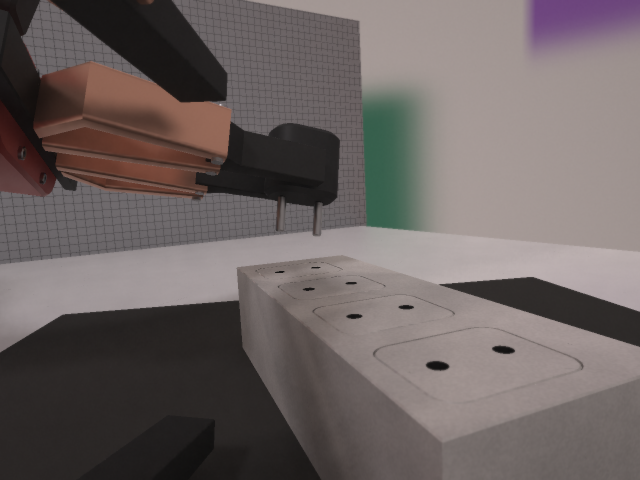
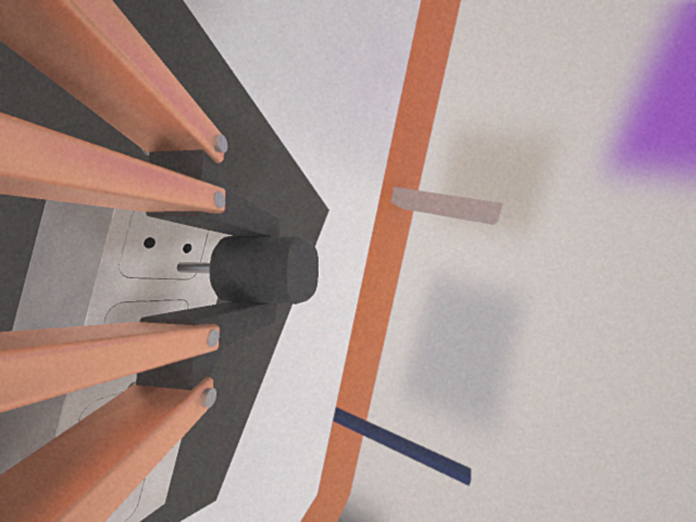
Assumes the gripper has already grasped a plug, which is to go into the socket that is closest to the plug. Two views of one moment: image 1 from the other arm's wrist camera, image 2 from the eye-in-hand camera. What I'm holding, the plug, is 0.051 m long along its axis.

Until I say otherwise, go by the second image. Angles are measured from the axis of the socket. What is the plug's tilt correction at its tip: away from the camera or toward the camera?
The tip needs 9° away from the camera.
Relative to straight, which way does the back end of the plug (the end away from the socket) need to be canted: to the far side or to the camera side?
Camera side
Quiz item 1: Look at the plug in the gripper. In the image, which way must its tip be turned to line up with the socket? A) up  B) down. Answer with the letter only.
A
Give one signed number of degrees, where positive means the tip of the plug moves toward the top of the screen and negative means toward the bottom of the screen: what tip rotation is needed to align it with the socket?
15
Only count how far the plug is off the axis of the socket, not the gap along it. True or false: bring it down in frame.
False
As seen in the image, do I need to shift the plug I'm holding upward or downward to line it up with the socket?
upward
